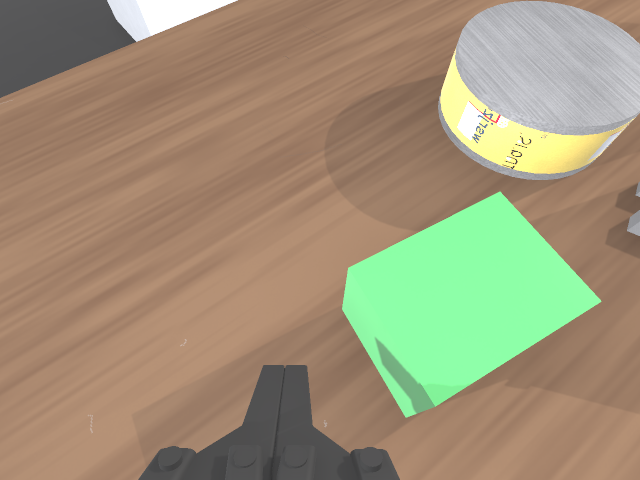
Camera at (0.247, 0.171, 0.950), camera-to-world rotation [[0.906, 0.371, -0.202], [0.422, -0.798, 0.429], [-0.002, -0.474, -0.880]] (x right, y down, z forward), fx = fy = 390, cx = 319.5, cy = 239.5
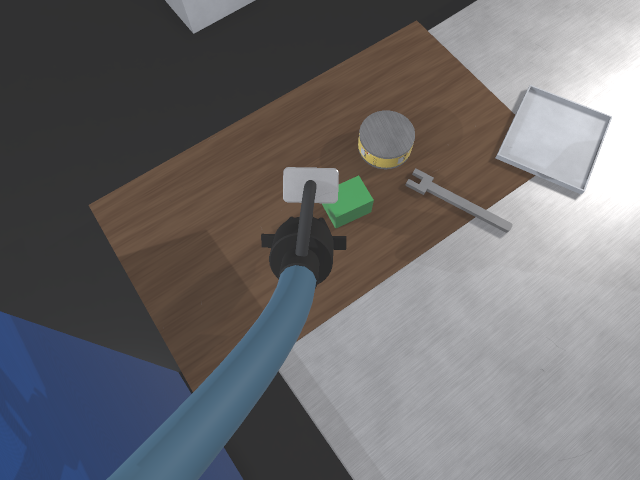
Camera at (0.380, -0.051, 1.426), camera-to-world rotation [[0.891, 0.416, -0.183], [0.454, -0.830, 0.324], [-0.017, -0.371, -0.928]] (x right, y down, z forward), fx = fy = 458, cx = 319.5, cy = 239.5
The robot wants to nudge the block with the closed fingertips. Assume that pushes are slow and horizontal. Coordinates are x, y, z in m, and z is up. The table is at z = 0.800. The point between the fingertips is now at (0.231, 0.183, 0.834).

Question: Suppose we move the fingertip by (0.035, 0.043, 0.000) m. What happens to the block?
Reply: It slides along with almost no turn.

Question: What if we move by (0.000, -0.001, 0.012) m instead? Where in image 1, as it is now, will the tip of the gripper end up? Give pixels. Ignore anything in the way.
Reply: (279, 380)

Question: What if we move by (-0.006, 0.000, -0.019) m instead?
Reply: (274, 383)

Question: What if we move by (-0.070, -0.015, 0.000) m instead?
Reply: (58, 325)
